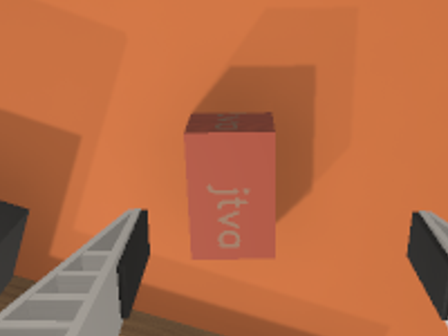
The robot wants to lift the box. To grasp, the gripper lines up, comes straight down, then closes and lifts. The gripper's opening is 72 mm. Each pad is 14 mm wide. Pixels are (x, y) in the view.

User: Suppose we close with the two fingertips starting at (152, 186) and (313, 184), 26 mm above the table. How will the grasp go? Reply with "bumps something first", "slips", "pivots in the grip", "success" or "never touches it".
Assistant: success
